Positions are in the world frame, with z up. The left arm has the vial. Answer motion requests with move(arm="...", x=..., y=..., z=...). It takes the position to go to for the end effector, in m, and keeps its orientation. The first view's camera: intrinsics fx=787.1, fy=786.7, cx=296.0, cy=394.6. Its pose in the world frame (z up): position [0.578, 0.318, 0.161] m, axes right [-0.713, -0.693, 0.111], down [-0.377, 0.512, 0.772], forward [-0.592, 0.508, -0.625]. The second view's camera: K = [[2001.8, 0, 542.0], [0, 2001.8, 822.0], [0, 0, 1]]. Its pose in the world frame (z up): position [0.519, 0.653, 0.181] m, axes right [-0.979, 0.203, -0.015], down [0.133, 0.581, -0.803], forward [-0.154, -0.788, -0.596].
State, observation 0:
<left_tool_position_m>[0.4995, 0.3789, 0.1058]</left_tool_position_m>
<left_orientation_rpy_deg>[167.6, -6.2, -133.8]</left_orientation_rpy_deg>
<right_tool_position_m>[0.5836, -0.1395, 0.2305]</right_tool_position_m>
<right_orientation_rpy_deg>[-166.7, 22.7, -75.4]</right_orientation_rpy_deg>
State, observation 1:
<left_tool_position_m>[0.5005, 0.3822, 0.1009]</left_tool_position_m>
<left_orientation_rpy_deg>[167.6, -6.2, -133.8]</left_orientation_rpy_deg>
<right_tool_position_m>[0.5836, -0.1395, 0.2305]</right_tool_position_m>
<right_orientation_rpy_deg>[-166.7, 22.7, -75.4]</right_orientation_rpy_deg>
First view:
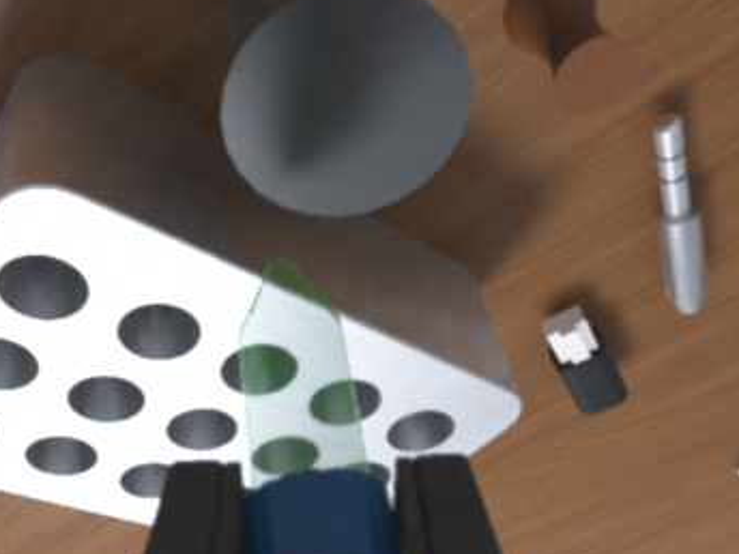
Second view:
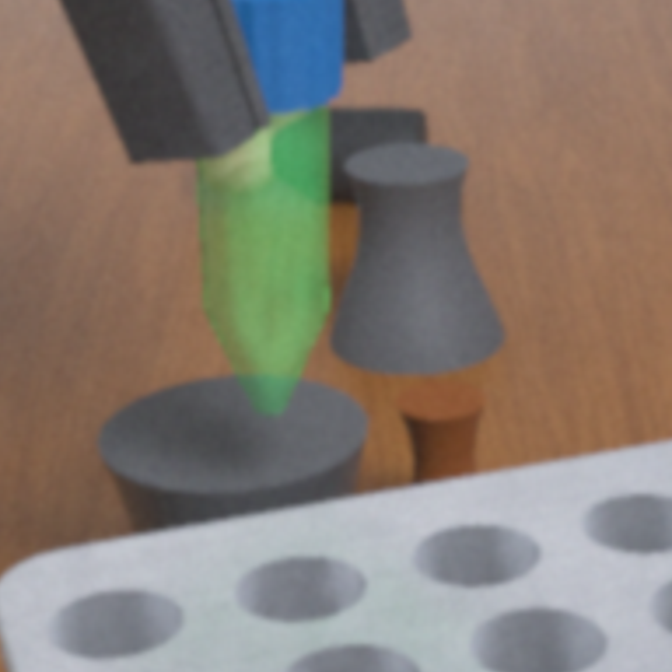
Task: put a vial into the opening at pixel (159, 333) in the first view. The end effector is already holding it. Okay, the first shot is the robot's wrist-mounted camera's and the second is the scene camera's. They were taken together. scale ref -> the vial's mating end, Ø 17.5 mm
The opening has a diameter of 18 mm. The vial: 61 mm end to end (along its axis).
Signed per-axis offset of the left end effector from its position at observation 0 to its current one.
[0.0010, 0.0033, -0.0049]
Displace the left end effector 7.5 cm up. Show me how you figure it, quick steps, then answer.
Now at [0.5005, 0.3822, 0.1009]
Move by [0.0000, 0.0000, 0.0750]
x: 0.5005 + 0.0000 = 0.5005
y: 0.3822 + 0.0000 = 0.3822
z: 0.1009 + 0.0750 = 0.1759
So: move(arm="left", x=0.5005, y=0.3822, z=0.1759)
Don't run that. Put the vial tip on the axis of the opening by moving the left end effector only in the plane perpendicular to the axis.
move(arm="left", x=0.5006, y=0.4177, z=0.1009)
